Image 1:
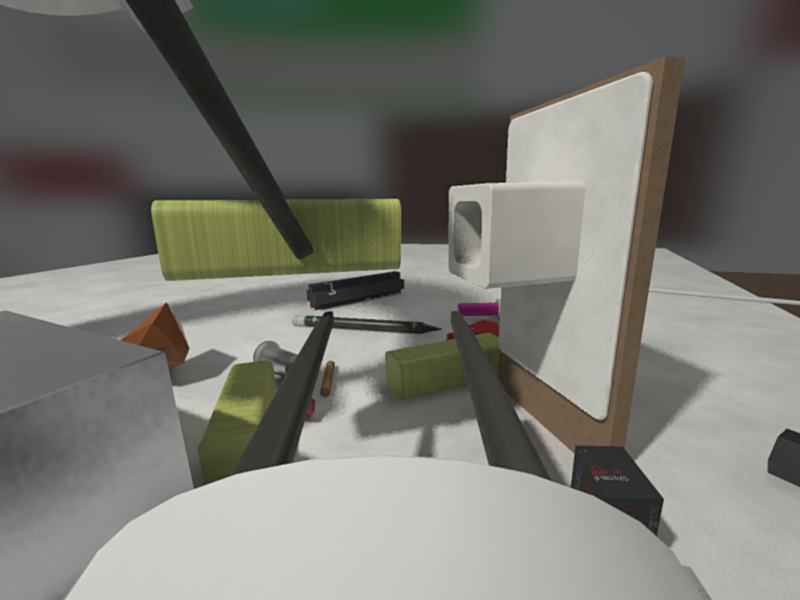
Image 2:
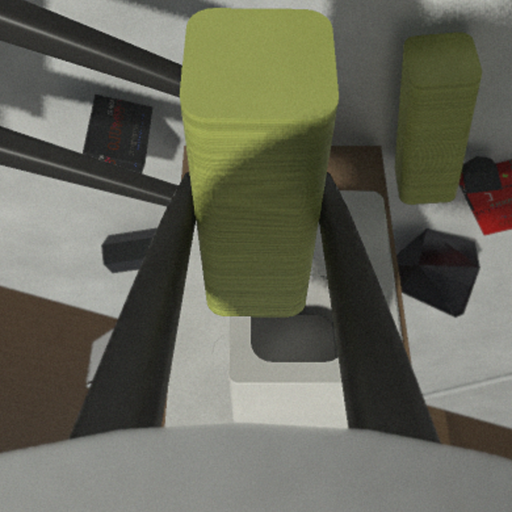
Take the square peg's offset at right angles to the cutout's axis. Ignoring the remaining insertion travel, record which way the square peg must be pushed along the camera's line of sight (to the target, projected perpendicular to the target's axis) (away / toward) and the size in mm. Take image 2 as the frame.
Away, 4.0 mm

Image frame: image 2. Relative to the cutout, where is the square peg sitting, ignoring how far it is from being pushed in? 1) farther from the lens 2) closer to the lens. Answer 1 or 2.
2

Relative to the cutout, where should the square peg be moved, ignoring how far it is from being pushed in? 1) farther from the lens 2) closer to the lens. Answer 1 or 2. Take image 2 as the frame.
1

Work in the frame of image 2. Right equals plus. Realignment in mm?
11.6 mm
